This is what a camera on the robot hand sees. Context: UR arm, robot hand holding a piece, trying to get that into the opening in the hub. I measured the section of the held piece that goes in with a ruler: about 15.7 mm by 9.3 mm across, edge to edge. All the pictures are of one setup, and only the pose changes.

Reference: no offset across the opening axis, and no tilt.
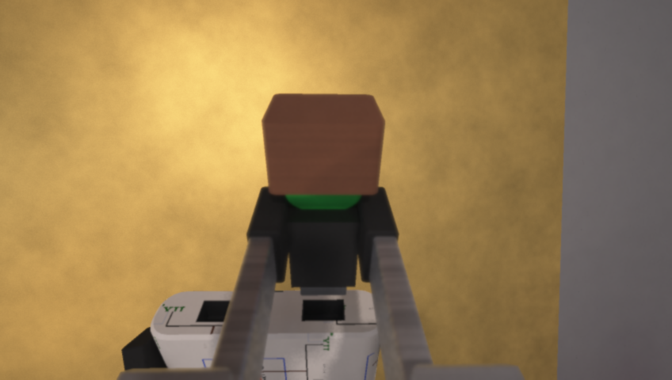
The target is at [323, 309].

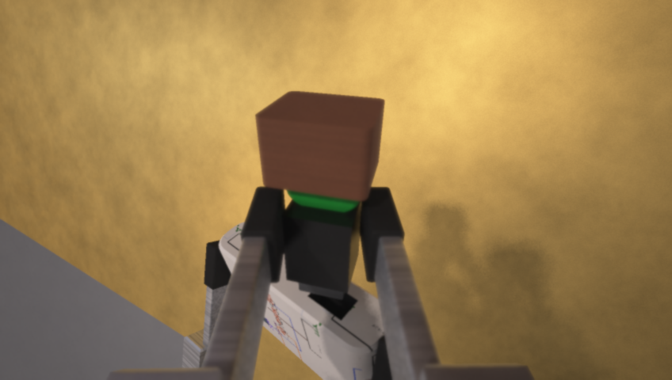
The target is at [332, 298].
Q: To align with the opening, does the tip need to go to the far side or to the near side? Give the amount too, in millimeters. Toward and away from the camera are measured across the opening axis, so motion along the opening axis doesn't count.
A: near side, 2 mm

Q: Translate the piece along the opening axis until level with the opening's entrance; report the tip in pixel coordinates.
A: [325, 293]

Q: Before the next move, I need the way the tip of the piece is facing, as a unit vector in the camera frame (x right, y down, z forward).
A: [-0.02, 0.85, 0.53]

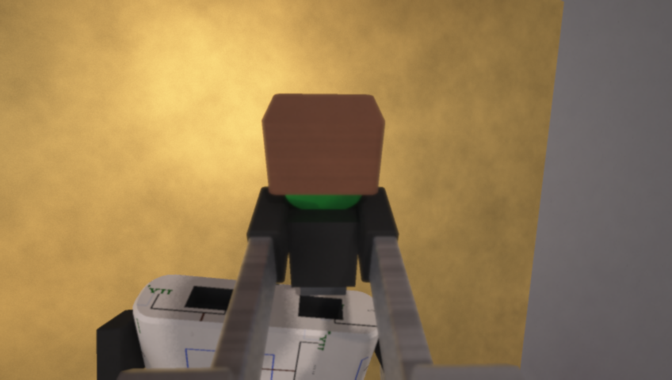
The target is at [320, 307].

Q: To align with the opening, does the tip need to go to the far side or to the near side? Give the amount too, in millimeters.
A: near side, 3 mm

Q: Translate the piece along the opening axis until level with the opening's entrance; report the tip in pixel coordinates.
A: [320, 301]

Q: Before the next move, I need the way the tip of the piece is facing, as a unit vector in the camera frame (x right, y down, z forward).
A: [-0.02, 0.85, 0.53]

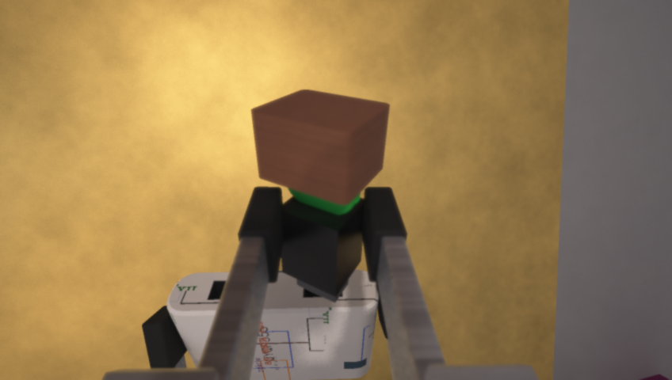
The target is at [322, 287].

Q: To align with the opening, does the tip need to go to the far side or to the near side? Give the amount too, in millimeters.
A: far side, 12 mm

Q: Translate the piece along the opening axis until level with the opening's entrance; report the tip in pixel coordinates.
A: [323, 312]

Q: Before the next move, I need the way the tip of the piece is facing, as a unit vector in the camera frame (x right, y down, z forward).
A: [-0.02, 0.85, 0.53]

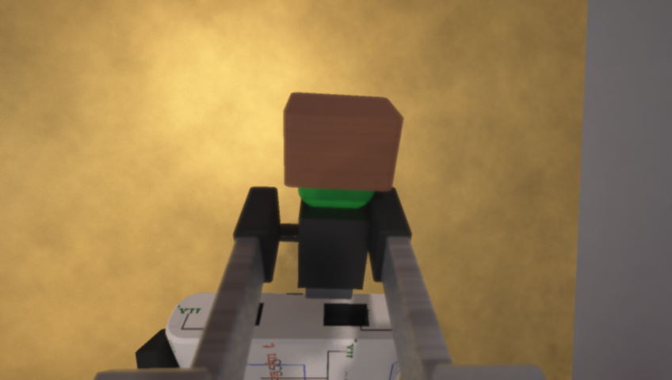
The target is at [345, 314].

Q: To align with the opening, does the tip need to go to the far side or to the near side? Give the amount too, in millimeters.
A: near side, 3 mm

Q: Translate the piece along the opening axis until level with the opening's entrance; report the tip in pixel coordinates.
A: [328, 307]

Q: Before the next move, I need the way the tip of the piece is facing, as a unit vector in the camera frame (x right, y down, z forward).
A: [-0.06, 0.88, 0.47]

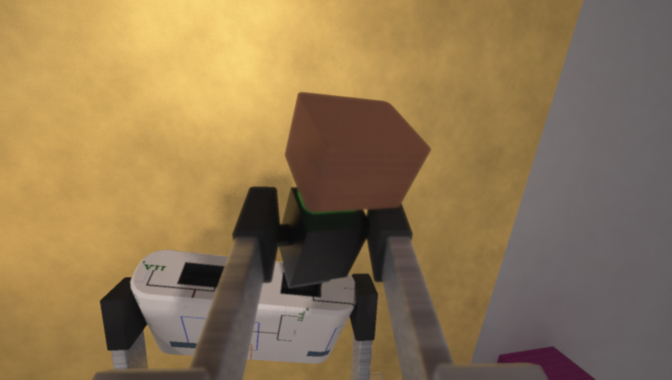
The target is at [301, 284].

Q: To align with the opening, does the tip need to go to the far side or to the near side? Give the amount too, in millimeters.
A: far side, 3 mm

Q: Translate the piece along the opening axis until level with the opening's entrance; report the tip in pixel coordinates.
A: [301, 292]

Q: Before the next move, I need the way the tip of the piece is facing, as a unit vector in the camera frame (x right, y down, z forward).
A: [-0.27, 0.73, 0.62]

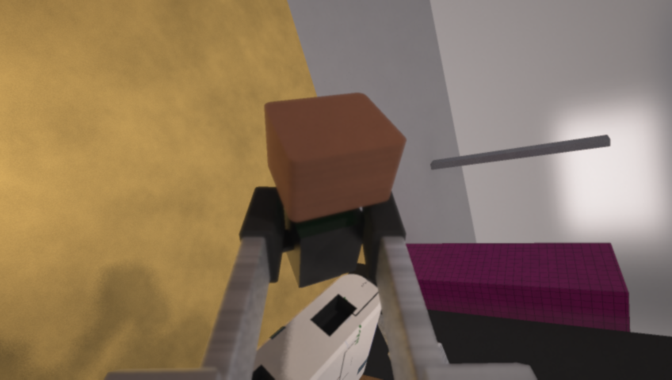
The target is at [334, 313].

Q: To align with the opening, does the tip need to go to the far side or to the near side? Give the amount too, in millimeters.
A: near side, 8 mm

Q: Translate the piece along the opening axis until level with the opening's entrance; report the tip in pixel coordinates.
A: [315, 292]

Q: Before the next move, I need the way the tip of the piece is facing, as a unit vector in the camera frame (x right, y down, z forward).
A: [-0.09, 0.72, 0.69]

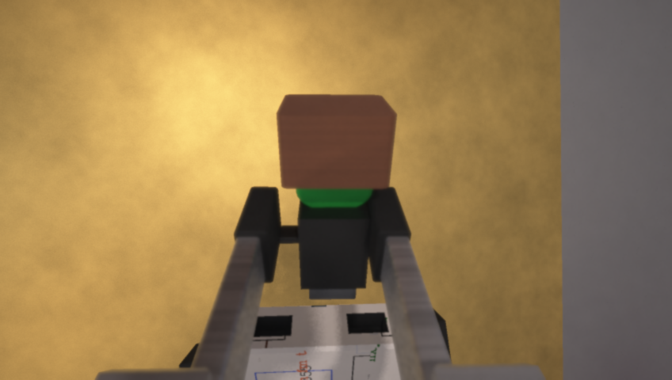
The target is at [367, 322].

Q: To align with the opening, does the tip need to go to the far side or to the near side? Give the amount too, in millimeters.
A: far side, 7 mm

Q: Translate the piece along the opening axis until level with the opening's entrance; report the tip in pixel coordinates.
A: [331, 334]

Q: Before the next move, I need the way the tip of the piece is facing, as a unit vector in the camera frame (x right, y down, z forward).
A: [-0.01, 0.88, 0.47]
